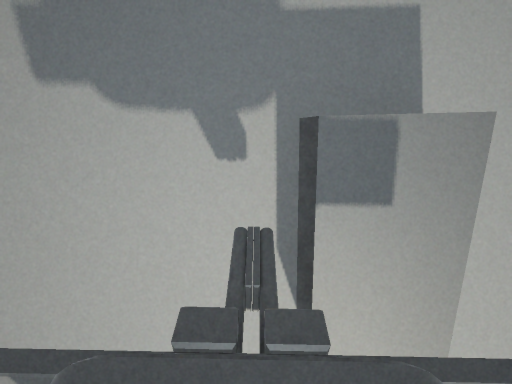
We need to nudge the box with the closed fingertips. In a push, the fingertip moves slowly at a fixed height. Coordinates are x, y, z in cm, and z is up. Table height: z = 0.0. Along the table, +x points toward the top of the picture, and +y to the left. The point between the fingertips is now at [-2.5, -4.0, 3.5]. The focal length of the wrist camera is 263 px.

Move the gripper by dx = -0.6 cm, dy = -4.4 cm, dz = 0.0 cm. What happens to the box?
It slides along with almost no turn.
